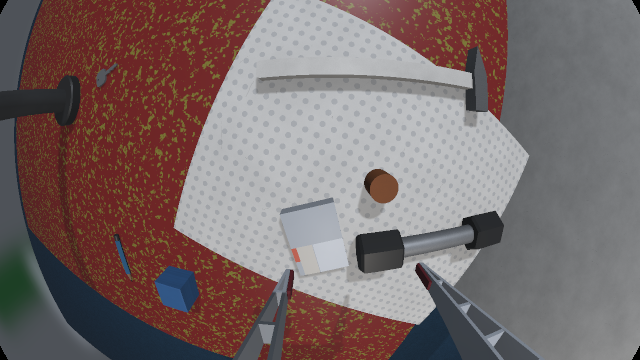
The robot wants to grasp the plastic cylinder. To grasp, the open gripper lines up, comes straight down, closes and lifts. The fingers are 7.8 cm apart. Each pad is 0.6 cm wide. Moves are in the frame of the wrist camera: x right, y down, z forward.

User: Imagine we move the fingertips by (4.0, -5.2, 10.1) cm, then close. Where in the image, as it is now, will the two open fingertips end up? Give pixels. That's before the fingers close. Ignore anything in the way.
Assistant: (343, 184) and (413, 184)

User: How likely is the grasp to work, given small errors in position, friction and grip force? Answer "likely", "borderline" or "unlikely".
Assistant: likely

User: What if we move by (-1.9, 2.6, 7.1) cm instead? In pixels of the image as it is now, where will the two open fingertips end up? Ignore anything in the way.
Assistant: (282, 267) and (365, 266)

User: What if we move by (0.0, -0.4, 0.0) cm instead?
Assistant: (293, 267) and (416, 262)

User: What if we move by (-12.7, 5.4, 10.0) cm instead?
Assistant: (201, 272) and (262, 278)

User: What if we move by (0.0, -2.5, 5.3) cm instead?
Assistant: (300, 218) and (392, 216)
